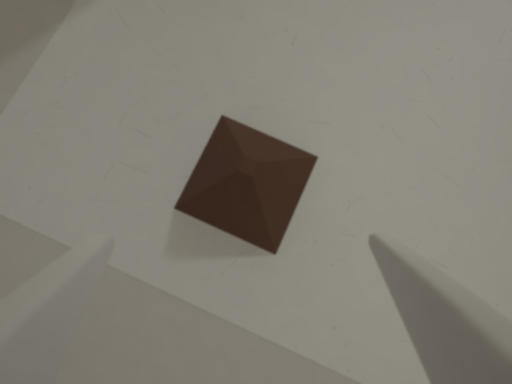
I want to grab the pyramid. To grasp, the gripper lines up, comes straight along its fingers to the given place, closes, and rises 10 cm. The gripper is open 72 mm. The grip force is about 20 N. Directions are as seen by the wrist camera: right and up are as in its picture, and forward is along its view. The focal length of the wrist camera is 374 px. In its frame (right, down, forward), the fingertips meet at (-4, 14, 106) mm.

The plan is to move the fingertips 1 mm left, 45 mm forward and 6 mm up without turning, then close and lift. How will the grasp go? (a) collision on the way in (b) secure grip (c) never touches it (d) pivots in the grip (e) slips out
c
